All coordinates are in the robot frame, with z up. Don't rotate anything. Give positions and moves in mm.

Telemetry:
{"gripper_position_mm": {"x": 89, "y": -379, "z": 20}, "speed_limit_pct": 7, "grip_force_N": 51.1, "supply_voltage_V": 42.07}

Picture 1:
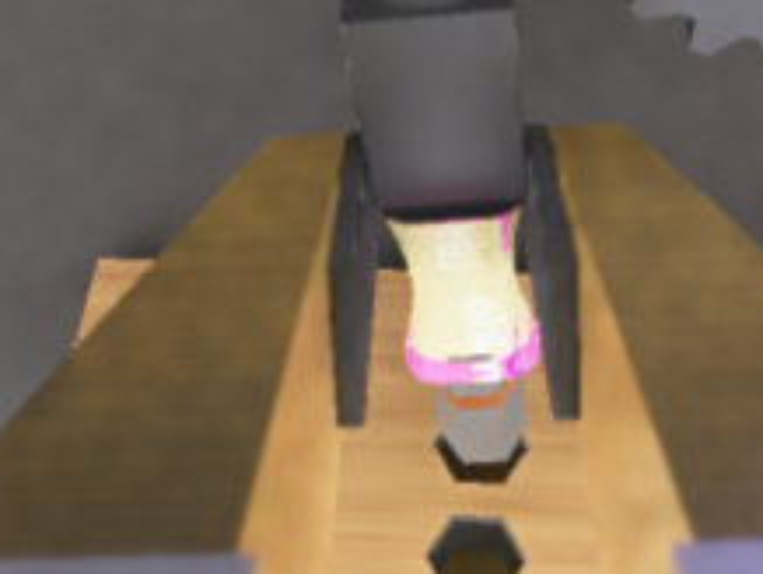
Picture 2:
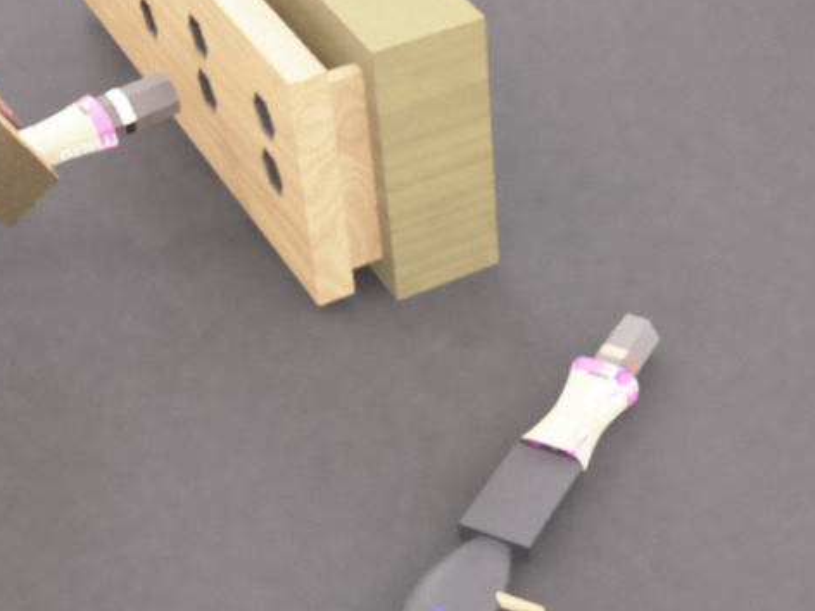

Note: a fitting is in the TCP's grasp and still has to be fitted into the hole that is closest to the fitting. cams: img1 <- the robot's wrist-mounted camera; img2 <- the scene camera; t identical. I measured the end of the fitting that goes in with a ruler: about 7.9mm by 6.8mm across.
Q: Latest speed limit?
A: 7%
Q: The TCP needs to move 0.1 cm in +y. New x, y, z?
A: {"x": 89, "y": -378, "z": 20}
